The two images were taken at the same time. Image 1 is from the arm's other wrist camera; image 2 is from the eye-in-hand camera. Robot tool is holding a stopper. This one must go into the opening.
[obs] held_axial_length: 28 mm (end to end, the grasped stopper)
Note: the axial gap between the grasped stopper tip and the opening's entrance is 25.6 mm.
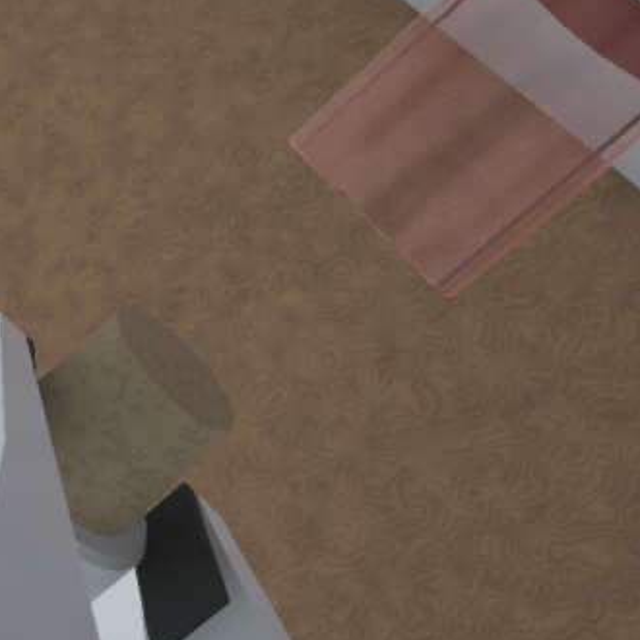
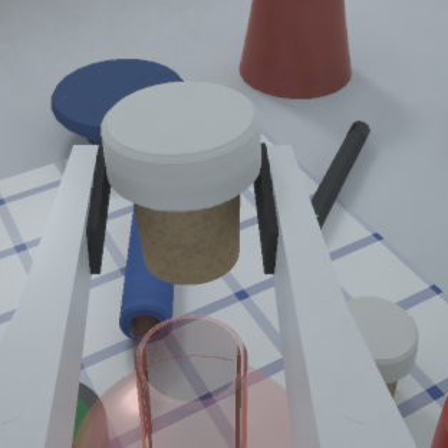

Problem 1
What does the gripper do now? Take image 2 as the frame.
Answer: Tilt the stopper's back end 2.2° right and 4.0° closer to the camera, pivoting on its tip. Shift the stopper 0.8 mm left and 1.9 mm closer to the camera. Then guide it straight in.

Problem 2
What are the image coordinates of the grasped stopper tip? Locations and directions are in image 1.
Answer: (176, 366)

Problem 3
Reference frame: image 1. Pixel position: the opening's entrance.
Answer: (365, 217)

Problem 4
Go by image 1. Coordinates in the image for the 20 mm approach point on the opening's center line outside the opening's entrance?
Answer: (220, 346)

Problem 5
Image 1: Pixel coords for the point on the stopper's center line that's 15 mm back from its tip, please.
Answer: (85, 449)

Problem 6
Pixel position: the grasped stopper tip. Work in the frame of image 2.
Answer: (191, 251)

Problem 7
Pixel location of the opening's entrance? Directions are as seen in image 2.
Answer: (191, 357)

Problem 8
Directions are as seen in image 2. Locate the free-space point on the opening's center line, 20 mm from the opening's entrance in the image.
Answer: (188, 282)

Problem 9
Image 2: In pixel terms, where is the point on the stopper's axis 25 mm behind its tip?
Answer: (181, 132)

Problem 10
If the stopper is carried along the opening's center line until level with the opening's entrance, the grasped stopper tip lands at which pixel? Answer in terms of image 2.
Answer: (195, 349)

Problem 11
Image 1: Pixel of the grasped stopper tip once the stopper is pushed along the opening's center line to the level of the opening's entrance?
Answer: (355, 207)
